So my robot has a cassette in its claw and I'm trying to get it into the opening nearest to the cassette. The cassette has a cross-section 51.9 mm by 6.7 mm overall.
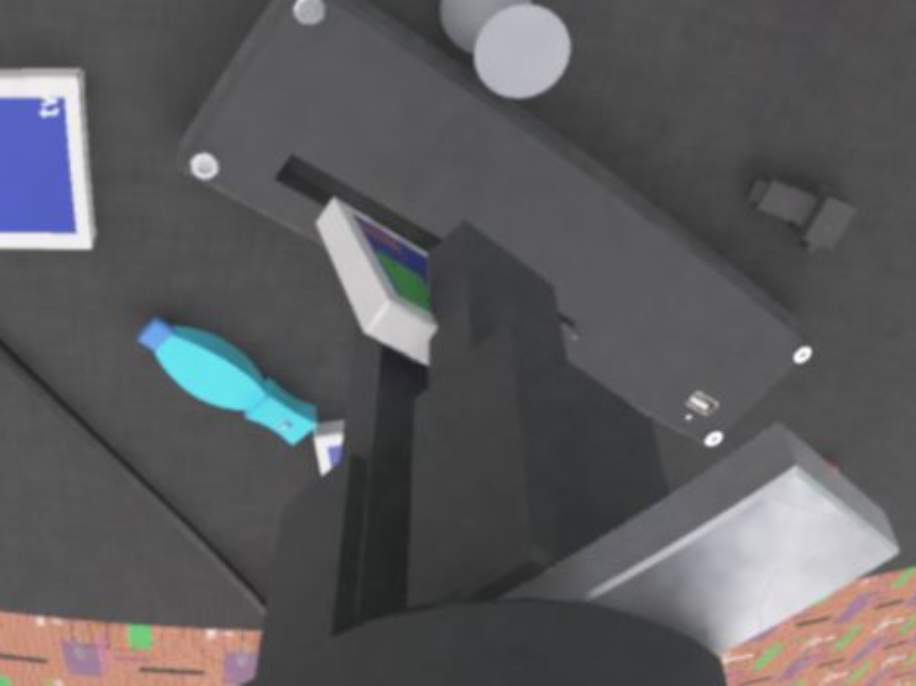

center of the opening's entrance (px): (373, 217)
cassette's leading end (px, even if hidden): (419, 265)
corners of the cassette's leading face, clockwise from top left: (334, 199), (508, 304), (494, 322), (319, 221)
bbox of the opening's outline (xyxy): [273, 153, 465, 273]
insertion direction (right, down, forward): [-0.15, -0.56, 0.81]
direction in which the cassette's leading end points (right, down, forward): [-0.25, -0.42, 0.87]
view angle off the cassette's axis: 29°
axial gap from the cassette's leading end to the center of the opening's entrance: 23.8 mm
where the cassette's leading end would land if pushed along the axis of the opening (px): (403, 211)
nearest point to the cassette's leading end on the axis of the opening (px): (386, 271)
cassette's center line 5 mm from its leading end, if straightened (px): (423, 277)
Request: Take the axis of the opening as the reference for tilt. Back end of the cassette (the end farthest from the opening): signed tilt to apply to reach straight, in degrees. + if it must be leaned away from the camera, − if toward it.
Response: 7°
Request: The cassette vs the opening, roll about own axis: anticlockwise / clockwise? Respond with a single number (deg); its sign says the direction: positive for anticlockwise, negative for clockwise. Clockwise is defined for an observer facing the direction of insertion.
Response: -2
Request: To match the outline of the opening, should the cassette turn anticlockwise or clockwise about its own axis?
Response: anticlockwise
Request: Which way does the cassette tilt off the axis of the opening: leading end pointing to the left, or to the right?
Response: left
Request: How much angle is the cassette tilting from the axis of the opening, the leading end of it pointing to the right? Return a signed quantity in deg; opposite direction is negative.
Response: -8
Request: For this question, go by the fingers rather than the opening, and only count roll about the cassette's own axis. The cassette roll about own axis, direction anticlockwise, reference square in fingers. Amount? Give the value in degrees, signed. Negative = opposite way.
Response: 0
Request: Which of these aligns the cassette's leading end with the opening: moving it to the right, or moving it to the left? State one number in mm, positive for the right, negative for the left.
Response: -7.5
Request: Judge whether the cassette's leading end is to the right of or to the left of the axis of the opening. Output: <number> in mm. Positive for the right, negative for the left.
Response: 7.5
